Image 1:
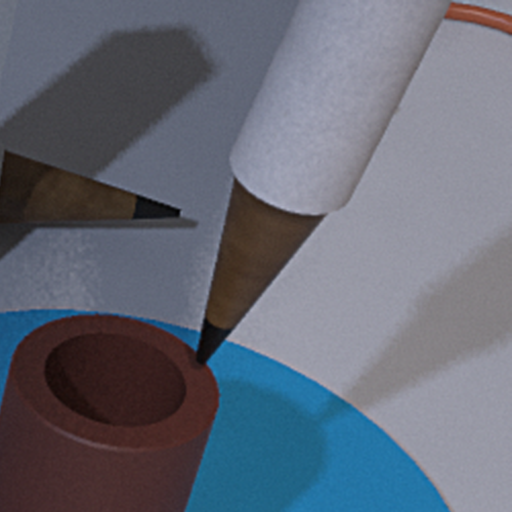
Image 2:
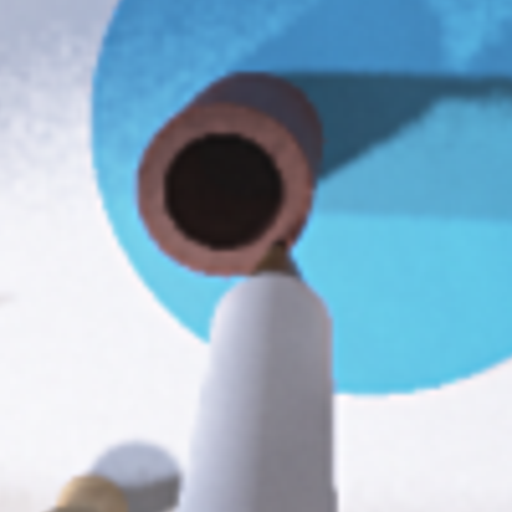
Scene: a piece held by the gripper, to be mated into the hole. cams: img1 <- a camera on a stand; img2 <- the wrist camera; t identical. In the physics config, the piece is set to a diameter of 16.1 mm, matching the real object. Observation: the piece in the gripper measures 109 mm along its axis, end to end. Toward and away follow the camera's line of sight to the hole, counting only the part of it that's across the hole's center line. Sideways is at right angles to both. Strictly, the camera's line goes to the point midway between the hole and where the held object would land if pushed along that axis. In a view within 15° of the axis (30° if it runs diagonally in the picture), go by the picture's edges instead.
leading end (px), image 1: [200, 360]
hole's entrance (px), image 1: [115, 378]
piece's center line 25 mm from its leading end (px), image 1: [267, 222]
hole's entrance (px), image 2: [223, 192]
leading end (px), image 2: [280, 242]
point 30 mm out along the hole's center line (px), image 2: [198, 237]
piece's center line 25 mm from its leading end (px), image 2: [274, 304]
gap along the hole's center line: 2.1 mm
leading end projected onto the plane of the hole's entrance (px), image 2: [280, 239]
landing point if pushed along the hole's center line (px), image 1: [197, 372]
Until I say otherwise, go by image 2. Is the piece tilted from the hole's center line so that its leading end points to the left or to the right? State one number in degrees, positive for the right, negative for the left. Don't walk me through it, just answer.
-2
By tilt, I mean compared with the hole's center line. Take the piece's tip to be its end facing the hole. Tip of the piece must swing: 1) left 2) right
2
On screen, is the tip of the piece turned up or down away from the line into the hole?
up
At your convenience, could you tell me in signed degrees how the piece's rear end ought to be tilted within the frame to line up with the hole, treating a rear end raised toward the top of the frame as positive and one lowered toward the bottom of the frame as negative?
+6°
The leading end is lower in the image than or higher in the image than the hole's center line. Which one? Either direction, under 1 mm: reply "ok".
lower
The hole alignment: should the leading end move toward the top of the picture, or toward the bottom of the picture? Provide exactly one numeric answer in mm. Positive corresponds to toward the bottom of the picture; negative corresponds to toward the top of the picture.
-7.7
